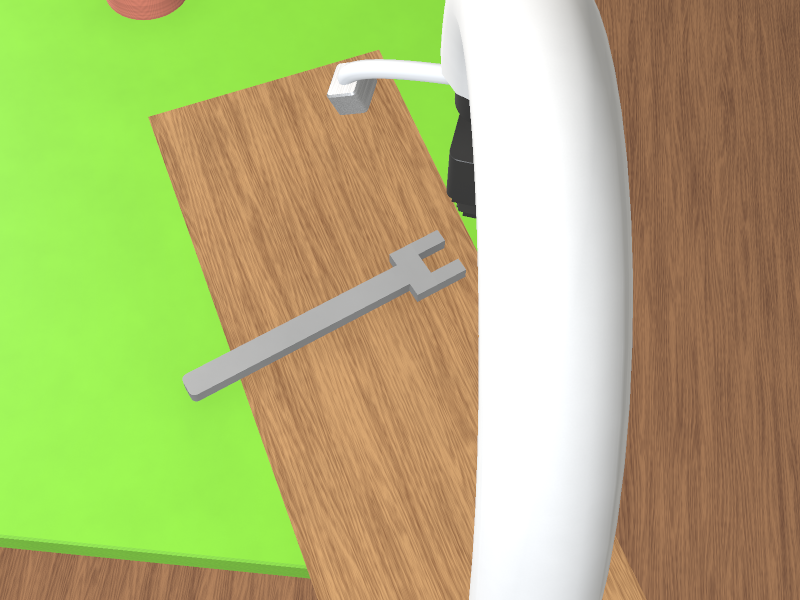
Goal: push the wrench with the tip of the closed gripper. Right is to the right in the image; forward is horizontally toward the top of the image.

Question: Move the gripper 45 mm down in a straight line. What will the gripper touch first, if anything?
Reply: The table
